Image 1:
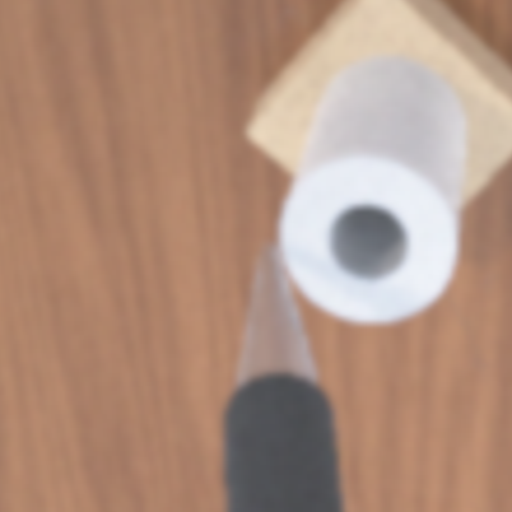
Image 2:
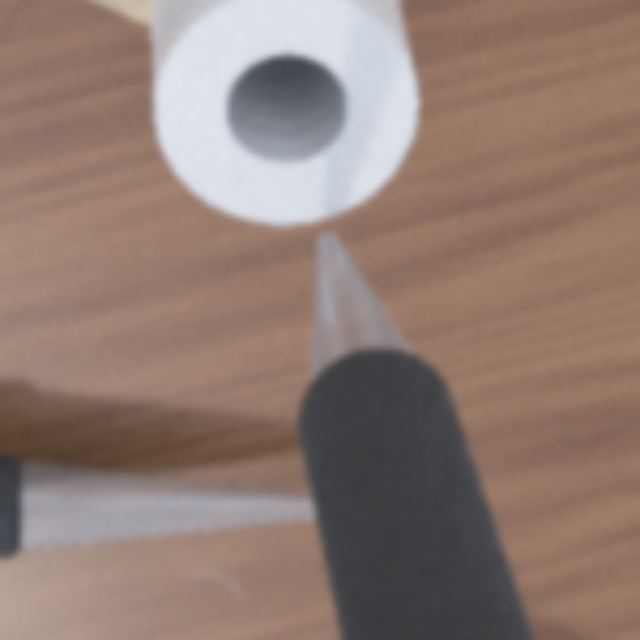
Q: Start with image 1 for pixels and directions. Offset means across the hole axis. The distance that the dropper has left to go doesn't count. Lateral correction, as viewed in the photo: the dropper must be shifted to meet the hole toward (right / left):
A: Right
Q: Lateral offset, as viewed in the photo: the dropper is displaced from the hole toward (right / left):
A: Left
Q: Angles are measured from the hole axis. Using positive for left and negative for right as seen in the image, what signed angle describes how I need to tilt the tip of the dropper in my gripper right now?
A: -10°
